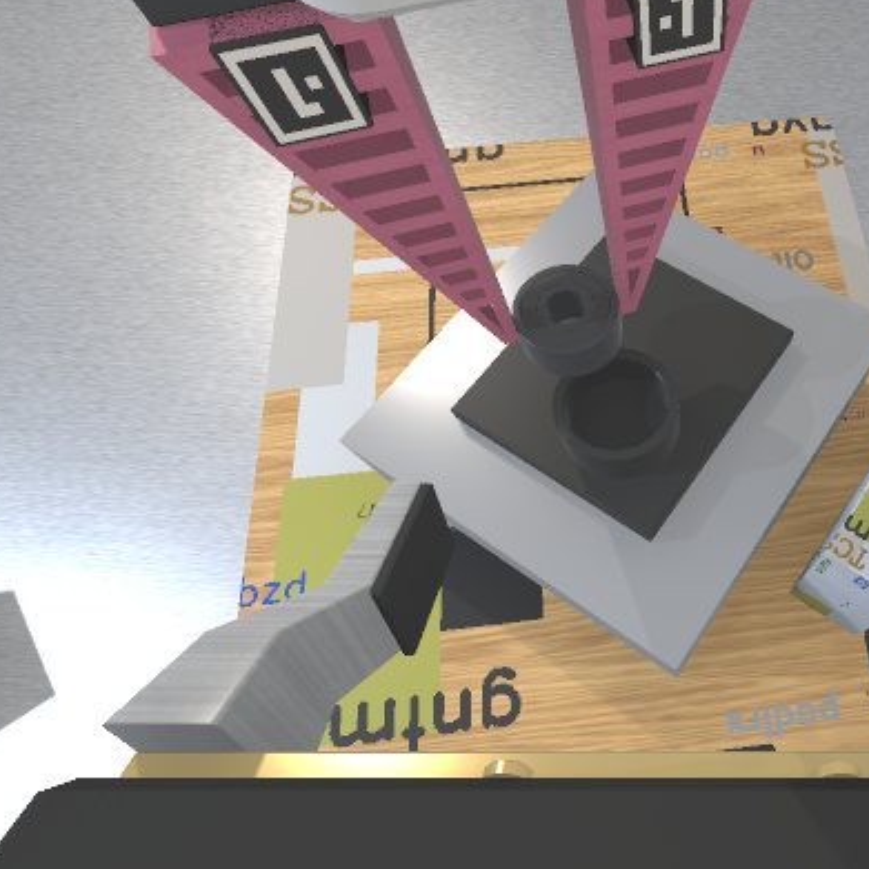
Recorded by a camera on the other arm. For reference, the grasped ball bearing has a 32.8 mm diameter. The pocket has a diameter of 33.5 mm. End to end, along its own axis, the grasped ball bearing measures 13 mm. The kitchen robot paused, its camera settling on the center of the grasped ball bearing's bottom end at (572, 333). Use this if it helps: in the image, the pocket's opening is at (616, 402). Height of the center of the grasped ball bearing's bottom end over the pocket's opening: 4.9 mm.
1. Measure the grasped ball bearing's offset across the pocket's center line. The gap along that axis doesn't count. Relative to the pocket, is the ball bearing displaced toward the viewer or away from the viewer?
Away from the viewer
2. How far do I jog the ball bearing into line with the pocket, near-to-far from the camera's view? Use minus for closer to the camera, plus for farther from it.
-25.5 mm
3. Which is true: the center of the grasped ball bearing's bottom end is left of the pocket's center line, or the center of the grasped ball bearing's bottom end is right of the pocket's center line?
Left
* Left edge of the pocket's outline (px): (564, 413)
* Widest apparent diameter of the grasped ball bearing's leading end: 100 px
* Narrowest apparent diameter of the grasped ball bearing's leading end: 84 px
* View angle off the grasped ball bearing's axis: 36.7°
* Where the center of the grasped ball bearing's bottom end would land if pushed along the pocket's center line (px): (575, 342)
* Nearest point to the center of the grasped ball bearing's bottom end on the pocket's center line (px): (614, 394)
